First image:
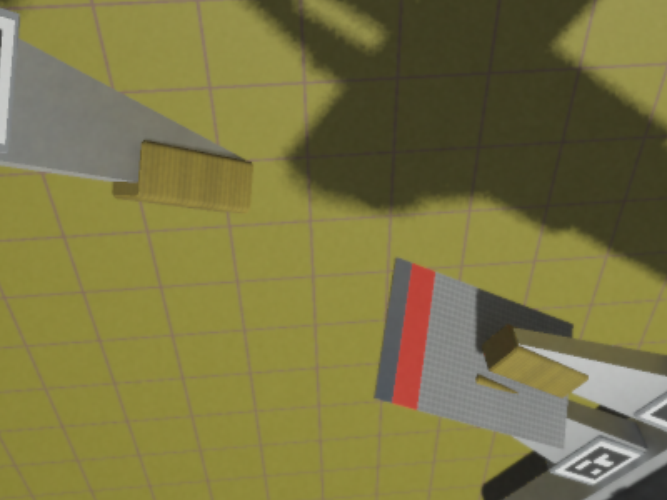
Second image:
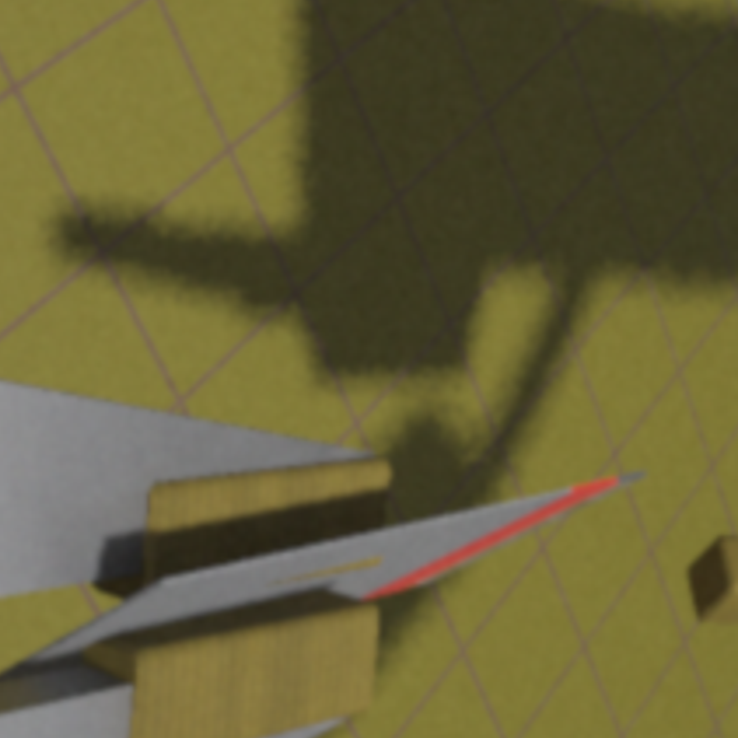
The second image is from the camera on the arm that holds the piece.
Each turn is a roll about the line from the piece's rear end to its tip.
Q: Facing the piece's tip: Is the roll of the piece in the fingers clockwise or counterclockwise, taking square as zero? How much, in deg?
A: Clockwise, 29.8 degrees
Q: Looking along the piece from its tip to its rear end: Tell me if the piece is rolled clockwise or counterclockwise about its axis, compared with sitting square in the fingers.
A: Clockwise
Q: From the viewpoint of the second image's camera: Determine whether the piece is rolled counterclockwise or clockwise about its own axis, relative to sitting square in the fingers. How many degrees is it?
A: Counterclockwise, 29.8 degrees
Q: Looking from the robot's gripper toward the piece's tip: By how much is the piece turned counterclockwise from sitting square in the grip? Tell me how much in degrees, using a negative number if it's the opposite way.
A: 29.8
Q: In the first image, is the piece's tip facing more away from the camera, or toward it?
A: Toward
